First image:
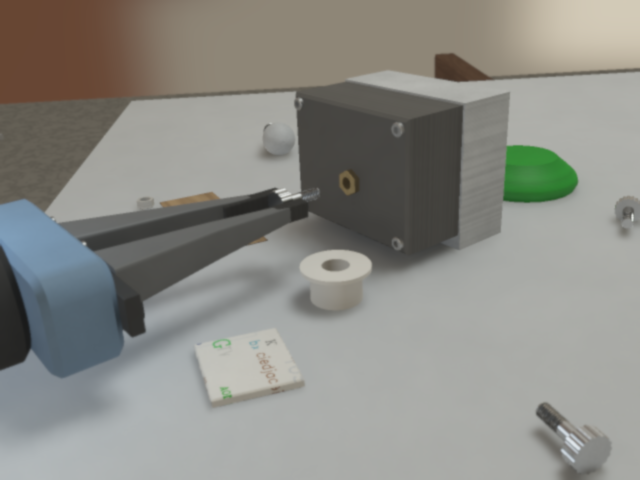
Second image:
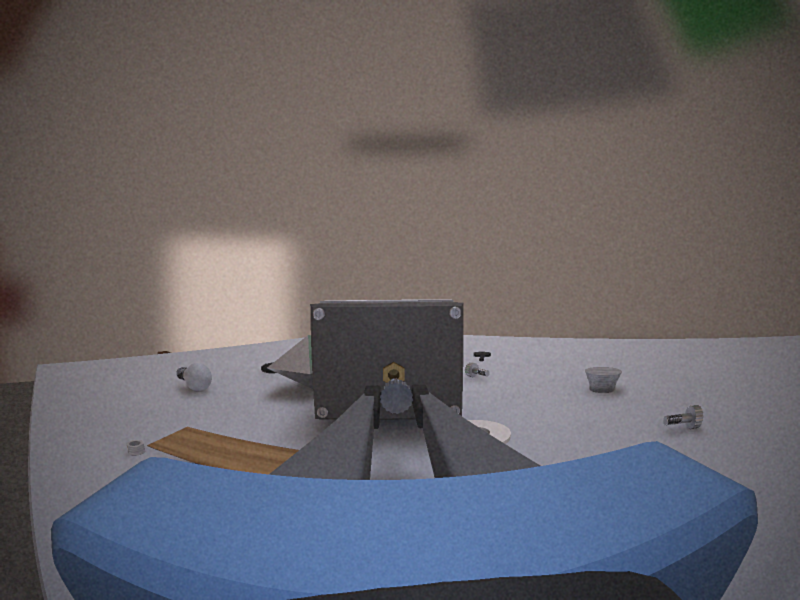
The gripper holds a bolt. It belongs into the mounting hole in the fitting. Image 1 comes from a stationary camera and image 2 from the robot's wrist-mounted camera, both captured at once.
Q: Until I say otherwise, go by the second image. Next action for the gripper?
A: It's lined up and straight, so push it straight in.
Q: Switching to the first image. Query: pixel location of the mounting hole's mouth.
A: [346, 183]
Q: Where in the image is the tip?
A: [316, 192]
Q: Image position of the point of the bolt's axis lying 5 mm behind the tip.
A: [308, 195]
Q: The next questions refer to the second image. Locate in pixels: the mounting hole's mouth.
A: [393, 374]
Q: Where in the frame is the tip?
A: [395, 383]
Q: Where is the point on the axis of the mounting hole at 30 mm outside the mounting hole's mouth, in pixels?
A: [395, 389]
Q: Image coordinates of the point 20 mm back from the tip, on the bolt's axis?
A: [396, 395]
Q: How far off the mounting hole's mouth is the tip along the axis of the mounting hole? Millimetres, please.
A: 19.6 mm
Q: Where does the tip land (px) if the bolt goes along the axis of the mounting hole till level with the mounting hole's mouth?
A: [394, 375]
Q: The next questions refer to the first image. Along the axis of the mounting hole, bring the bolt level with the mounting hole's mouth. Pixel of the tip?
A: [346, 183]
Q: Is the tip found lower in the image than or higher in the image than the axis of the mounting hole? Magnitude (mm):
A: Lower, 0.2 mm
